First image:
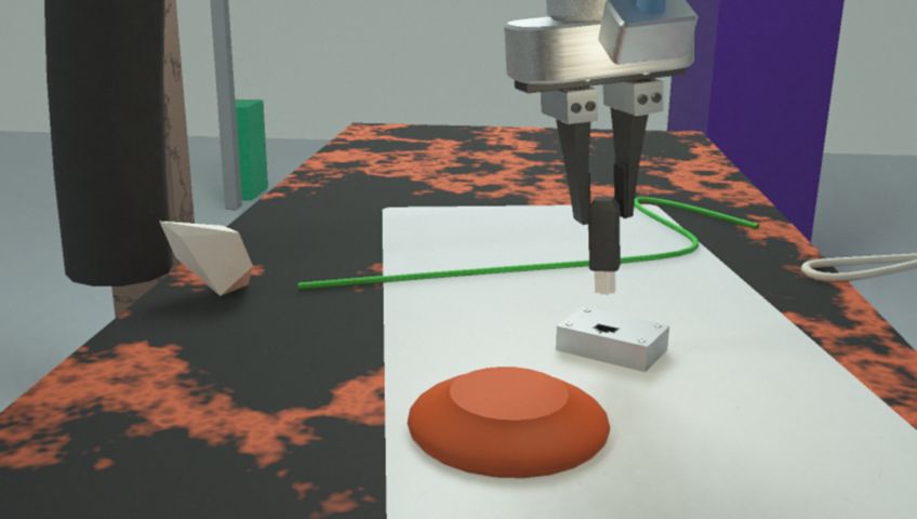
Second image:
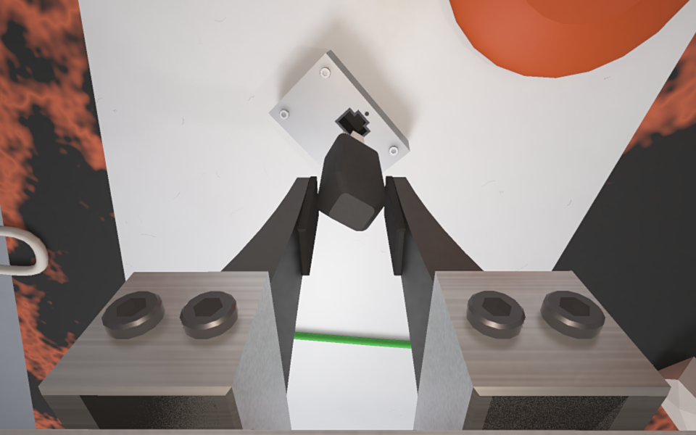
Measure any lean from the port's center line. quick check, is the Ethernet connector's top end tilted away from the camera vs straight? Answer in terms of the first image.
no
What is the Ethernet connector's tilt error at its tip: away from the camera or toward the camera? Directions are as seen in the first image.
The tip is off by 2° away from the camera.
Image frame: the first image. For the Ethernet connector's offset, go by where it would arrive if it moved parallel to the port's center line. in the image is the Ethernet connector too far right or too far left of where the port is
too far left
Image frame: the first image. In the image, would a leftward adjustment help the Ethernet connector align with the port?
No
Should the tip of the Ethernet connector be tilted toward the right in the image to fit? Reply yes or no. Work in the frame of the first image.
no
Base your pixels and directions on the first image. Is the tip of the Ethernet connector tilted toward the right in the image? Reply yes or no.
yes
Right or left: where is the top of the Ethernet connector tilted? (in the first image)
left
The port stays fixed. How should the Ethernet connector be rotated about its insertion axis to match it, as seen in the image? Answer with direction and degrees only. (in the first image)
clockwise 16 degrees
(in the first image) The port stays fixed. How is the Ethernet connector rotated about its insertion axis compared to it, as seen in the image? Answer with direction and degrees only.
counterclockwise 16 degrees
